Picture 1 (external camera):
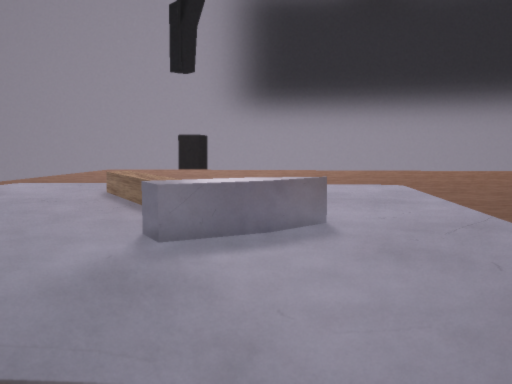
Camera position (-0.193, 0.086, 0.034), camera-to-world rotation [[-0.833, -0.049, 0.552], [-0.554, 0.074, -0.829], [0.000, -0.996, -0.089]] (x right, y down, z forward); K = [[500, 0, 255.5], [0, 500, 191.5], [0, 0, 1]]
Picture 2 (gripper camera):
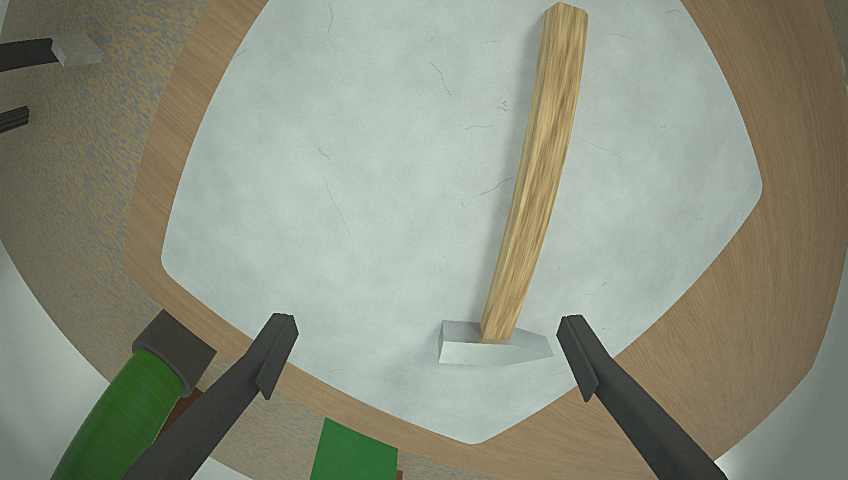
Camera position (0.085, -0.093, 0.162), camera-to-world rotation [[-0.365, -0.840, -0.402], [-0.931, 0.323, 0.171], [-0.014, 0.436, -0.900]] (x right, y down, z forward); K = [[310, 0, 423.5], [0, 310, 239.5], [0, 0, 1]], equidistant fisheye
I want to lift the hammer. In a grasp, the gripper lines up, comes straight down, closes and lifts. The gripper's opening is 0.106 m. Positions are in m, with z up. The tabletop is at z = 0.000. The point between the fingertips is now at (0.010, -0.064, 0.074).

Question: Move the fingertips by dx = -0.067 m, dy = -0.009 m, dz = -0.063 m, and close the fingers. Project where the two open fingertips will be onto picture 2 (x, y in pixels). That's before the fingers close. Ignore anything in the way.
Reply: (396, 331) and (551, 327)

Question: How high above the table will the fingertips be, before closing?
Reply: 0.011 m

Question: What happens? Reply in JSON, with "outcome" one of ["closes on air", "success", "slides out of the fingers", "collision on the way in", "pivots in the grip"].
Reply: {"outcome": "success"}

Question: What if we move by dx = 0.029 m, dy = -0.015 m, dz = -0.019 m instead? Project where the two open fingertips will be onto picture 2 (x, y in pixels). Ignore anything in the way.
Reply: (303, 230) and (566, 231)

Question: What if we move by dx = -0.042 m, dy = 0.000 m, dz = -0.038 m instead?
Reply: (360, 334) and (545, 332)

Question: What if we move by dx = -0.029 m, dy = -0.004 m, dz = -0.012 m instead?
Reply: (345, 349) and (564, 346)

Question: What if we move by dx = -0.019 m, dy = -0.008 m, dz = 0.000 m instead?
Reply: (336, 352) and (579, 348)
